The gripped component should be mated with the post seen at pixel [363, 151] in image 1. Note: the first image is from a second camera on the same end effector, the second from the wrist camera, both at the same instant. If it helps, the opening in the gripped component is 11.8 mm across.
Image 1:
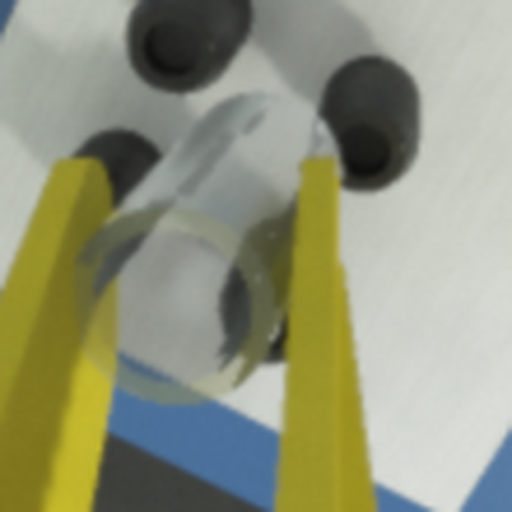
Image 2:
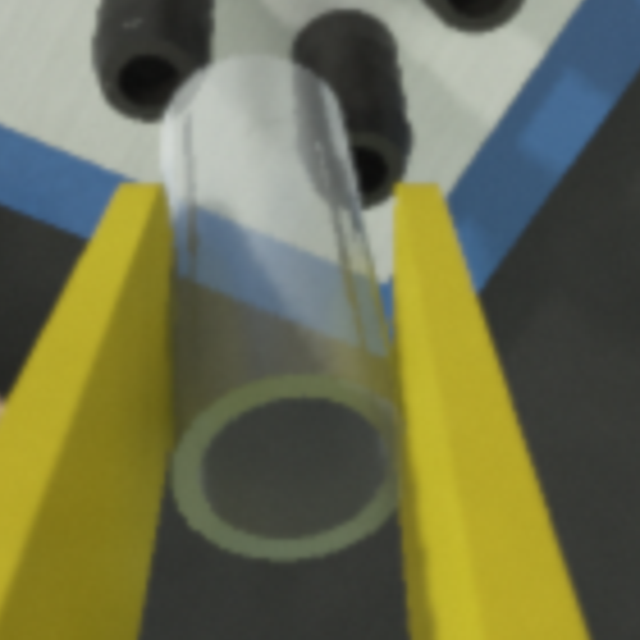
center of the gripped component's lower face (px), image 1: (262, 169)
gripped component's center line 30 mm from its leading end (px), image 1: (196, 270)
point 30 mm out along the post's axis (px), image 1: (346, 242)
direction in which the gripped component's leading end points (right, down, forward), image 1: [0.10, -0.30, 0.95]
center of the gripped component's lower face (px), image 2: (252, 131)
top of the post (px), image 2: (148, 81)
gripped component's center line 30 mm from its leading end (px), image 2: (282, 375)
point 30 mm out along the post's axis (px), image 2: (124, 300)
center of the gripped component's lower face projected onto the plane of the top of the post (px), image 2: (252, 81)
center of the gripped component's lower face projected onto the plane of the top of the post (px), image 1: (271, 148)
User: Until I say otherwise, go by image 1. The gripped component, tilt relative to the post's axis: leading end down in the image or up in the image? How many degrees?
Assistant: 0°
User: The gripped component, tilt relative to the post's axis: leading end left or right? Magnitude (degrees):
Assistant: right, 4°
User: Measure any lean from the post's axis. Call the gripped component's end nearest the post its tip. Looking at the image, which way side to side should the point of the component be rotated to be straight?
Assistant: Left
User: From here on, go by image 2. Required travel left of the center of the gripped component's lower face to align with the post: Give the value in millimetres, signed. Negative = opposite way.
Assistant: +9.3
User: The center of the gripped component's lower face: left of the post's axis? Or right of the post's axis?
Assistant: right
